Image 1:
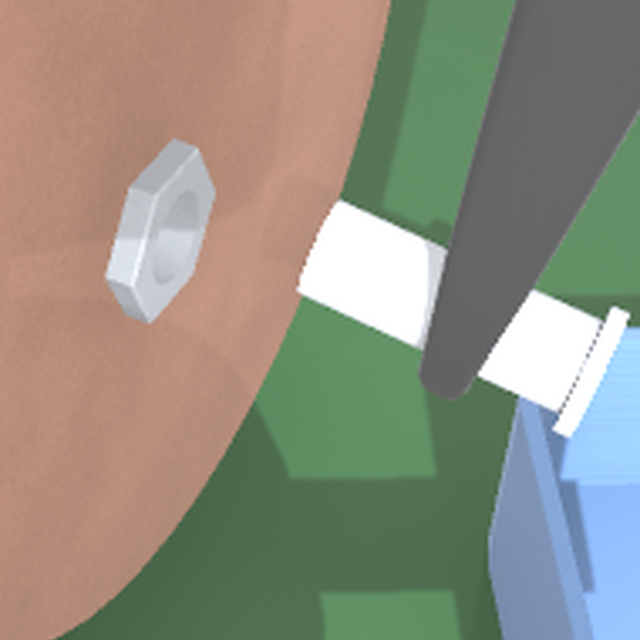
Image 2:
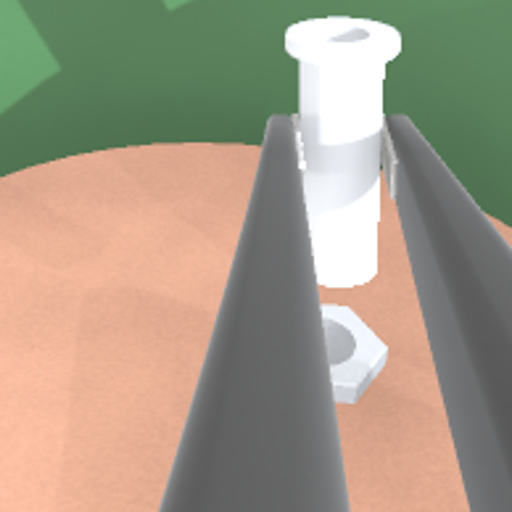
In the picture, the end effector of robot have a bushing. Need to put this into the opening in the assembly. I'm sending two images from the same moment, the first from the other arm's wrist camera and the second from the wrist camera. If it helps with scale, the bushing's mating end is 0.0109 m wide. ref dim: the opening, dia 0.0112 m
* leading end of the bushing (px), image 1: (319, 246)
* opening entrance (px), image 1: (176, 237)
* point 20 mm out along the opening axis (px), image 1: (335, 295)
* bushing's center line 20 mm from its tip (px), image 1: (485, 323)
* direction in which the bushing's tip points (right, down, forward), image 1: [-0.90, -0.43, 0.07]
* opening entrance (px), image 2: (317, 340)
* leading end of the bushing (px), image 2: (336, 268)
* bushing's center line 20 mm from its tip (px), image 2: (339, 131)
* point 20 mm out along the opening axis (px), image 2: (333, 228)
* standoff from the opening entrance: 17.6 mm
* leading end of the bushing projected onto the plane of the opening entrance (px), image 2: (321, 367)
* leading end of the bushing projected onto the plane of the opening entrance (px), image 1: (177, 196)
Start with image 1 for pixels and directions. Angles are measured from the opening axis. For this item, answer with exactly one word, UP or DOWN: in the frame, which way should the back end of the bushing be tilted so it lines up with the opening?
UP
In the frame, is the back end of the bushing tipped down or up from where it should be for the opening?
down
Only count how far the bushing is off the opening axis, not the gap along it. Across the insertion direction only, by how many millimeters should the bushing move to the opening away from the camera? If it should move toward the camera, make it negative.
+3.9 mm
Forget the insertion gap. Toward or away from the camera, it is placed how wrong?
Too much toward the camera
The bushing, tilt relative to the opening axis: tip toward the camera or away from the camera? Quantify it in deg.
10.3 degrees toward
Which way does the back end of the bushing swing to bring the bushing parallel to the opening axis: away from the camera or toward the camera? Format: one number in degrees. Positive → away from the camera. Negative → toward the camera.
-10.3
